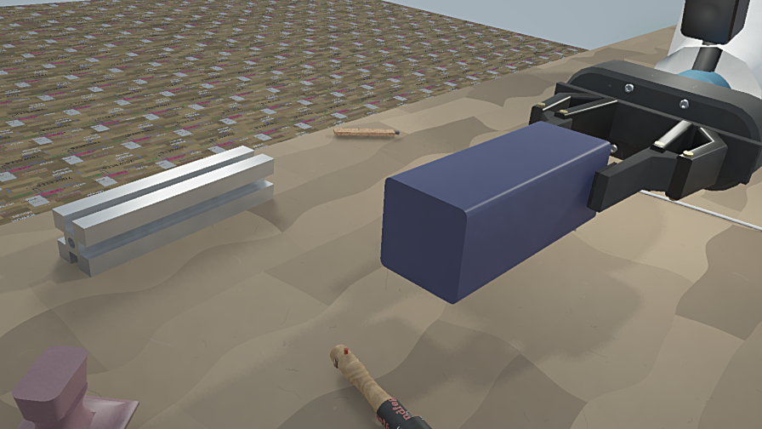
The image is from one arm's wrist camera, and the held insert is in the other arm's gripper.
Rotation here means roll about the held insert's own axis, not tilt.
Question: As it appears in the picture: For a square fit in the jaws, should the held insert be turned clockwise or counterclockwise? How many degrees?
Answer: 2° clockwise
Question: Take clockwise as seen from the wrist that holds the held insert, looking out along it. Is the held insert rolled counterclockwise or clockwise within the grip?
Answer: Clockwise
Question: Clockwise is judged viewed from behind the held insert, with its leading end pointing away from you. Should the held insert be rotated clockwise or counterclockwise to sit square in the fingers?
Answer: Counterclockwise
